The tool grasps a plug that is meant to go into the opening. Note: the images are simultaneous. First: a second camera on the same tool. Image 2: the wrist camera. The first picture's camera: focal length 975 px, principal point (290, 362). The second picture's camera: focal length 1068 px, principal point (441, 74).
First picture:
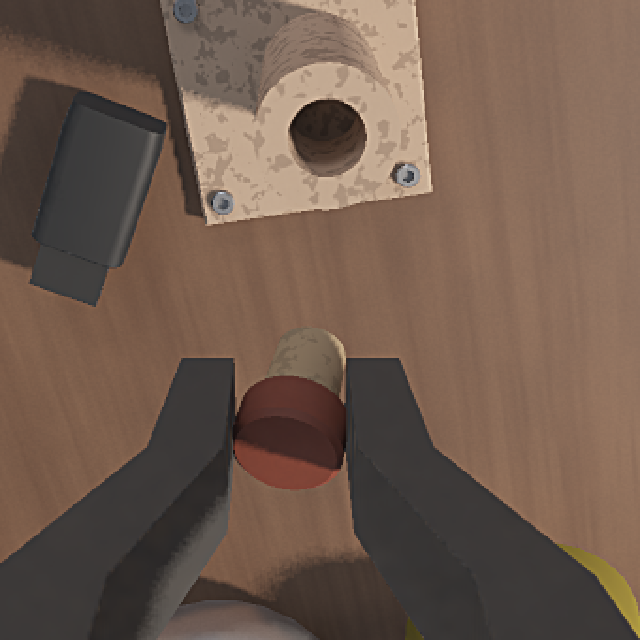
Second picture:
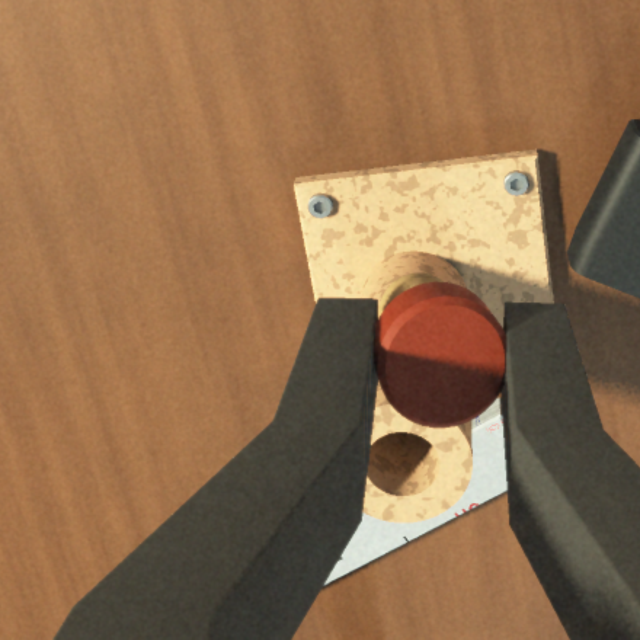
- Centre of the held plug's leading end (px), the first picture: (311, 354)
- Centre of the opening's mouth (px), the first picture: (327, 138)
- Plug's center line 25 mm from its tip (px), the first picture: (285, 451)
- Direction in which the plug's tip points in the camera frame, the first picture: [0.18, -0.64, 0.75]
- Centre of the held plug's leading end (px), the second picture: (417, 311)
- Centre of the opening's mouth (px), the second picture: (402, 464)
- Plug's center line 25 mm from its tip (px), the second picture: (444, 363)
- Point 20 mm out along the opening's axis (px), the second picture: (396, 543)
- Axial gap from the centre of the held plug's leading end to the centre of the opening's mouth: 0.98 cm
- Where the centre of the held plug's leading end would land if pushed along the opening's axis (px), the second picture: (419, 282)
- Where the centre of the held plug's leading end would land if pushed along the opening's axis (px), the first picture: (310, 330)
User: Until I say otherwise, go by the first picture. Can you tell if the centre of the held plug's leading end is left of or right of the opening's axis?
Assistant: Left
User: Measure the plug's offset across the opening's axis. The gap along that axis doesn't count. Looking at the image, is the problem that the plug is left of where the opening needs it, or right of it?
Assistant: It's left of it.
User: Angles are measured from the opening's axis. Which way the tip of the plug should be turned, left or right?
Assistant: It should be turned to the left.
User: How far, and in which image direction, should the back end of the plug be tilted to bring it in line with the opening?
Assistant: 11° to the right
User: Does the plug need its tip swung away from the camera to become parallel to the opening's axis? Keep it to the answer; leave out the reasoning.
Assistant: Yes
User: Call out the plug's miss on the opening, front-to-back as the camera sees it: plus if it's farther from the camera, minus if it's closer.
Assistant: +36.6 mm
